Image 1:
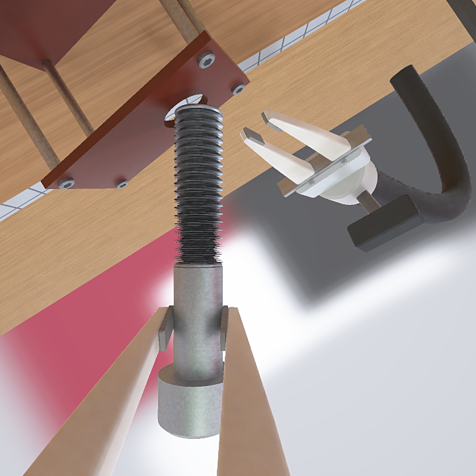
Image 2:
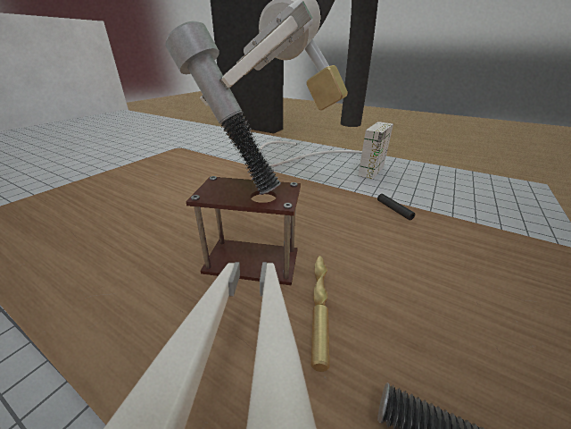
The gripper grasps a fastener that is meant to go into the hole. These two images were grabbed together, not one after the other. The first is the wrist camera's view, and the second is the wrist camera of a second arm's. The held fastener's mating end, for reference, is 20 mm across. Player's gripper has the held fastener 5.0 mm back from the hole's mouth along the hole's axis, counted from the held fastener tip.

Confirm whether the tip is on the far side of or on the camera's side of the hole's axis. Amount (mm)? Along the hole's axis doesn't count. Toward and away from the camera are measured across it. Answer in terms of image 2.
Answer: 2.1 mm to the far side
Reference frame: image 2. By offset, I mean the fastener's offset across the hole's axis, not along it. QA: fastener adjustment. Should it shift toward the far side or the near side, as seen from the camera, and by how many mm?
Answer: Near side, 2.1 mm
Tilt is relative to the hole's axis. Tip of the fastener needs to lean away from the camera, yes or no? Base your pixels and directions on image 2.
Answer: Yes
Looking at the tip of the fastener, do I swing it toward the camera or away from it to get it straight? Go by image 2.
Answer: Away
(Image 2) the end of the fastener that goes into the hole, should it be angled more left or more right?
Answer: left
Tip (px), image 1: x=198, y=112
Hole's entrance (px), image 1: x=186, y=111
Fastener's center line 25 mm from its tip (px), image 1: x=198, y=174
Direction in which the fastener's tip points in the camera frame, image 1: [0.00, -1.00, 0.02]
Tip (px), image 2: x=270, y=189
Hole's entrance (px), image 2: x=263, y=196
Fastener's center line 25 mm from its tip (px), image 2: x=255, y=161
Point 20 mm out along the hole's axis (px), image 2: x=262, y=172
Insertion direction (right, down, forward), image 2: [-0.01, 0.85, 0.52]
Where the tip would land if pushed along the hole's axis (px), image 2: x=270, y=194
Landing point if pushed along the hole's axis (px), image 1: x=192, y=102
